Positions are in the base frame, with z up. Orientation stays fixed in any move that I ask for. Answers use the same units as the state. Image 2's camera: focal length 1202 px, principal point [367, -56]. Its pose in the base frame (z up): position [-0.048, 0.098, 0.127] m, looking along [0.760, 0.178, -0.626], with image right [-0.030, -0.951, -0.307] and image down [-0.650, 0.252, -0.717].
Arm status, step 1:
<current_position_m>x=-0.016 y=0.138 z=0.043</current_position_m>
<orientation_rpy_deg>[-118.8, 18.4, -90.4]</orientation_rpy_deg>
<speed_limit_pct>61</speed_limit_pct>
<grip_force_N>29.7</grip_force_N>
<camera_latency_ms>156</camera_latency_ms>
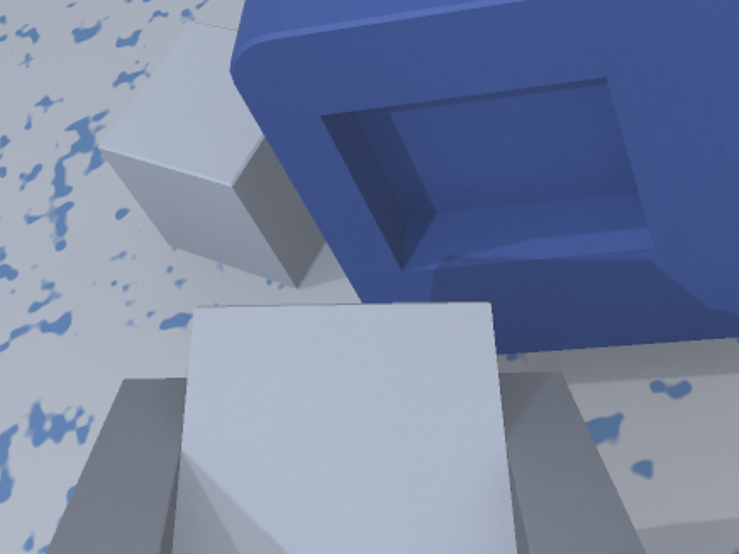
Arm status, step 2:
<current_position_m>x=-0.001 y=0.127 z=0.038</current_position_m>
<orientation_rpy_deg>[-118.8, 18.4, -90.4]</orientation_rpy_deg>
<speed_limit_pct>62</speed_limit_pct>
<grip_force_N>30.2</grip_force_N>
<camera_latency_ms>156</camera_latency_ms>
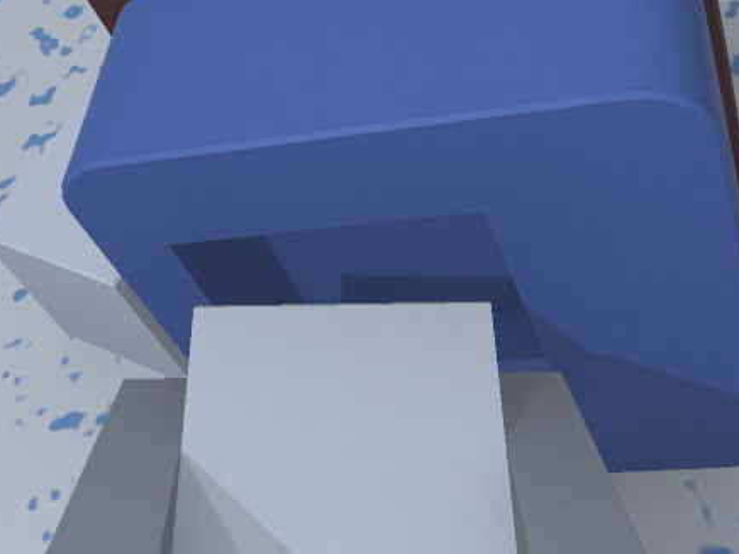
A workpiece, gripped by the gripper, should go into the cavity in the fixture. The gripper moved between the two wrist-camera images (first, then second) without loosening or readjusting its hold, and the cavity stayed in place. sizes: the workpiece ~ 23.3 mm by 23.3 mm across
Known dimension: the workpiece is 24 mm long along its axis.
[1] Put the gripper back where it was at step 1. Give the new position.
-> x=-0.016 y=0.138 z=0.043

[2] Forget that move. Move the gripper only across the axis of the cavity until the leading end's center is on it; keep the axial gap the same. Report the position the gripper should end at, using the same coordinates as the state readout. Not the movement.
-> x=-0.001 y=0.124 z=0.041

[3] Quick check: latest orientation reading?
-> [-118.8, 18.4, -90.4]
